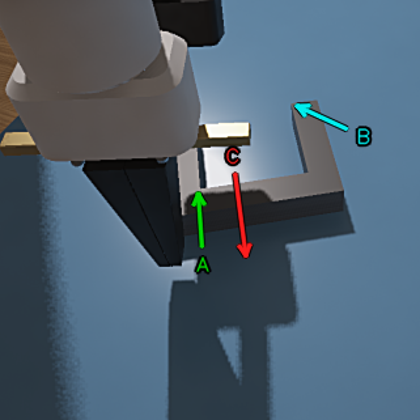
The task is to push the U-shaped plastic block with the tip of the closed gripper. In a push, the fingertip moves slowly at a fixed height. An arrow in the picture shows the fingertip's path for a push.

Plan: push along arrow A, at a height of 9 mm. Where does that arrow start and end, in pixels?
From [202, 246] to [198, 193]

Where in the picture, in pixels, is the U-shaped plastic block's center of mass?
[253, 174]

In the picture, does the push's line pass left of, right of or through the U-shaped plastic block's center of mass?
Left of it

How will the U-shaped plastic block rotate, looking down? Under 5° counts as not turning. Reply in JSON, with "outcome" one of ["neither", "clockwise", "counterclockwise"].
{"outcome": "clockwise"}
